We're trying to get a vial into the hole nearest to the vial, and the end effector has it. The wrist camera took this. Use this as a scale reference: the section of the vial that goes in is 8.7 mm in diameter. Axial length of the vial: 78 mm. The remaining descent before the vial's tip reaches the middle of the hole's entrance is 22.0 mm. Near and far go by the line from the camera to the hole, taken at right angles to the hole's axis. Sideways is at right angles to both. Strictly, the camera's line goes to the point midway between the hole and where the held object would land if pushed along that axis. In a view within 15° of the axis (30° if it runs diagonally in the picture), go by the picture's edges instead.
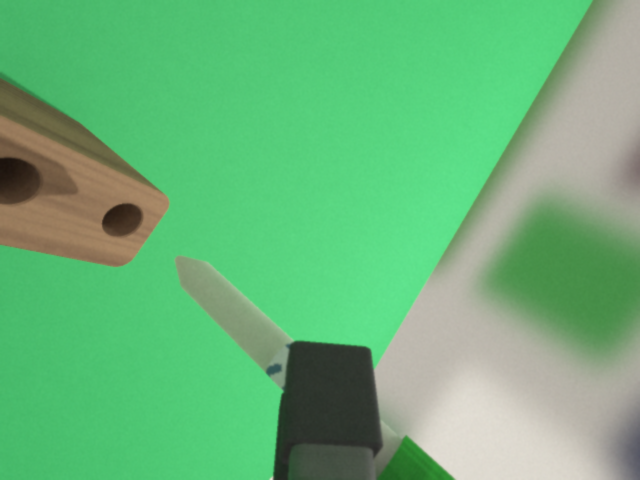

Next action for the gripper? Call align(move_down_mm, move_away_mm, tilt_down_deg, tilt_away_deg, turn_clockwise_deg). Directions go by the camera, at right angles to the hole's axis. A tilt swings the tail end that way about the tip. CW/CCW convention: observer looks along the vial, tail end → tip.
align(2.9, -1.3, 0, 0, 0)
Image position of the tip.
x=178, y=258
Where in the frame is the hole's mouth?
x=123, y=221
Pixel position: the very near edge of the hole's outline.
x=111, y=209
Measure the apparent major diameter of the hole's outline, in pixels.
42
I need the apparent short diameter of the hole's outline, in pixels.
31
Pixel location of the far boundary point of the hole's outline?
x=134, y=231
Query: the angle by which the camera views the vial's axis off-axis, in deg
50
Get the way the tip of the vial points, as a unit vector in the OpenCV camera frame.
[-0.74, -0.52, 0.43]
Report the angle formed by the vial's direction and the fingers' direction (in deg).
48
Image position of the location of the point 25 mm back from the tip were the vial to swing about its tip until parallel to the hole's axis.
x=240, y=318
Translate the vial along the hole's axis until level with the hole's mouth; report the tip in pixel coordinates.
x=134, y=216
